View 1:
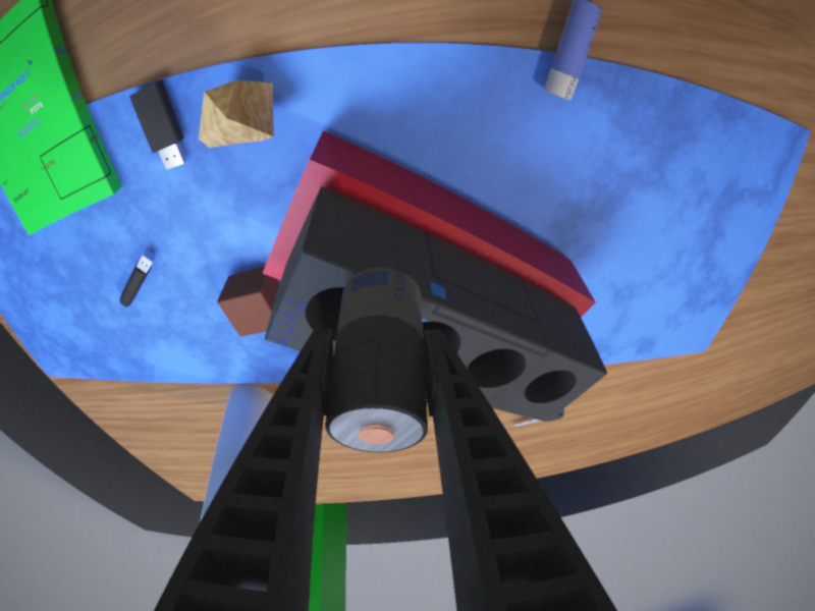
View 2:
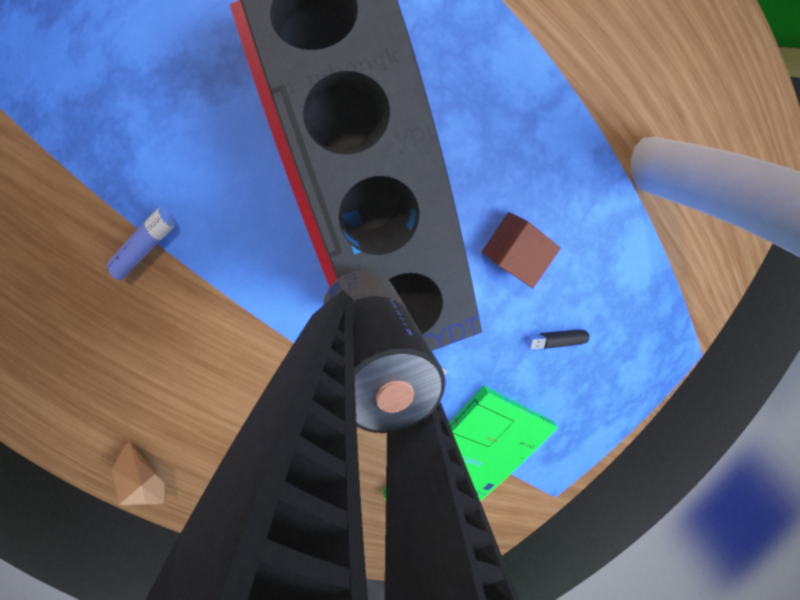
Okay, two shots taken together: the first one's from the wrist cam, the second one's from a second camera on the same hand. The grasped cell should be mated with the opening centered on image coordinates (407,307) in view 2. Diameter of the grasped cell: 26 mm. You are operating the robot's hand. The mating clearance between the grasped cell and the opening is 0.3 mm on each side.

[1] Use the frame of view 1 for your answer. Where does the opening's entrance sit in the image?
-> [342, 316]

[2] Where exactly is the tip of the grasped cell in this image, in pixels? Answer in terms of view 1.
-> [381, 297]

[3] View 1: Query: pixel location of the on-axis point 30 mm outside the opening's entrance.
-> [336, 384]

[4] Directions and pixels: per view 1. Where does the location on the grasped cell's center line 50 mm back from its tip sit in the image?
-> [376, 432]

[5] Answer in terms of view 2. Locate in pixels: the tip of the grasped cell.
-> [360, 304]

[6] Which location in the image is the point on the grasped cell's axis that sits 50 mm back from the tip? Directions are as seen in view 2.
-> [394, 395]

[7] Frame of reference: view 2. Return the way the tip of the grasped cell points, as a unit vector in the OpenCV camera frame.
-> [-0.23, -0.43, 0.87]

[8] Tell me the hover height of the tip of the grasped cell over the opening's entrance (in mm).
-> 1.6 mm

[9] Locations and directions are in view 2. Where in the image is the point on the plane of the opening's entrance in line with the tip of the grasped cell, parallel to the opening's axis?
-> [360, 302]

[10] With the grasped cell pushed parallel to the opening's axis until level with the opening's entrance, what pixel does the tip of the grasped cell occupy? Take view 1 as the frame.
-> [381, 293]

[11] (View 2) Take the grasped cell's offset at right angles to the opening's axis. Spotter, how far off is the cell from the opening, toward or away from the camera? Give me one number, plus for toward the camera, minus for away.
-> +8.4 mm

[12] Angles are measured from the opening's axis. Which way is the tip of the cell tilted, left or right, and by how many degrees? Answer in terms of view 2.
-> Left, 2.7 degrees

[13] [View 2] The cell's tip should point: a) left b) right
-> b

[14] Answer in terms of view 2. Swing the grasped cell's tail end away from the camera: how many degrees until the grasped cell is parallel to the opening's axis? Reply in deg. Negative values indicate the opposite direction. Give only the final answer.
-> -1.2

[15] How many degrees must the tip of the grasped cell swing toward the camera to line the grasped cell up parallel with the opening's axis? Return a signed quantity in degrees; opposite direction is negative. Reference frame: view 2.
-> -1.2
